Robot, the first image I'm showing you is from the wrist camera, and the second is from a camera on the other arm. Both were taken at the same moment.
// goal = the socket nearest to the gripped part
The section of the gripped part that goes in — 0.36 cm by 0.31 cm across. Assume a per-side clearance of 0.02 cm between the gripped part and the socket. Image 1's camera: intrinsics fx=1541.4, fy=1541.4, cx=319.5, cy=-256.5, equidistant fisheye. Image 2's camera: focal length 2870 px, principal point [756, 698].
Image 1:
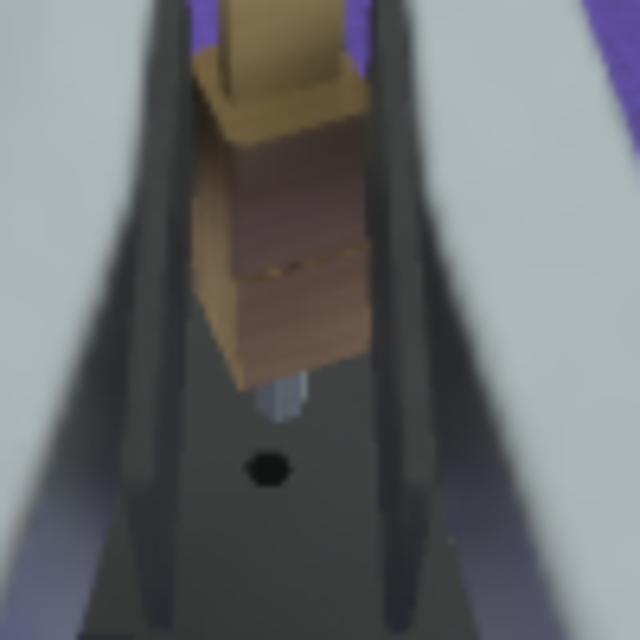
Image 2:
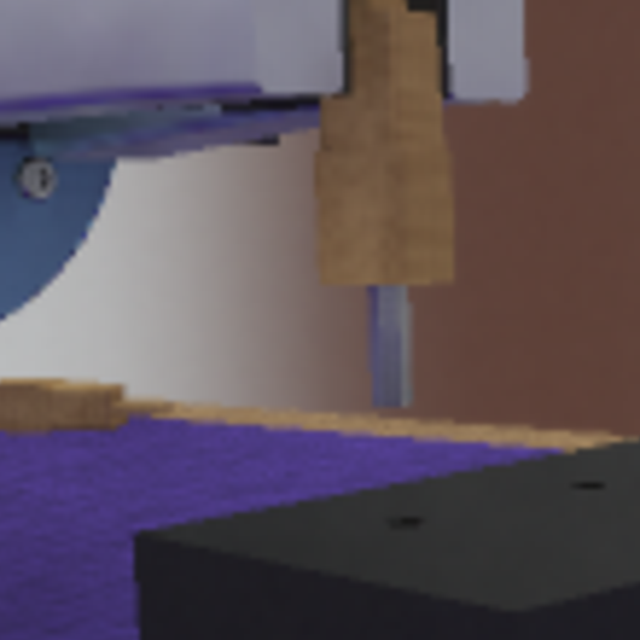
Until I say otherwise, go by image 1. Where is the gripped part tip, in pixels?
[280, 403]
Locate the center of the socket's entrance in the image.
[268, 468]
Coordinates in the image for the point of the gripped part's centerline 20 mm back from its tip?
[280, 238]
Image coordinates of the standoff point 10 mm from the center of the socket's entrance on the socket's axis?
[277, 395]
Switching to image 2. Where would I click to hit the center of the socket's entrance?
[407, 522]
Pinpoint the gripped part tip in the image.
[392, 405]
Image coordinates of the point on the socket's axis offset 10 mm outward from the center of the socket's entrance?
[402, 413]
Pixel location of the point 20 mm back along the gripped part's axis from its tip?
[384, 181]
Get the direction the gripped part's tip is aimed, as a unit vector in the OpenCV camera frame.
[0.02, 0.99, 0.16]
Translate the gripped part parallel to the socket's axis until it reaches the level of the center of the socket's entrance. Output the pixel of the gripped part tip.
[396, 521]
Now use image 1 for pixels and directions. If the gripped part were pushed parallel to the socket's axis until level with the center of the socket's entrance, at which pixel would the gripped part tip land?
[270, 480]
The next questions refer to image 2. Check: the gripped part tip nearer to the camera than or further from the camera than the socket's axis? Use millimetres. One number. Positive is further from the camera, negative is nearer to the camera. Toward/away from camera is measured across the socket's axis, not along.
0.8
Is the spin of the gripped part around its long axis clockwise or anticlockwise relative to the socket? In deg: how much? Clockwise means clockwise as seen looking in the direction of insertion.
Unclear from this view: somewhere between 5° clockwise and 32° anticlockwise. I'd look again from closer, or from another side.
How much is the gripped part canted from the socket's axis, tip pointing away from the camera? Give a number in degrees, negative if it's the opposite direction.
-6
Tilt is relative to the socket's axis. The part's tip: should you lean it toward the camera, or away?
away
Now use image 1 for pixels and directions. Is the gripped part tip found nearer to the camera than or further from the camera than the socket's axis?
nearer
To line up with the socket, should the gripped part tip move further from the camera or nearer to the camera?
further
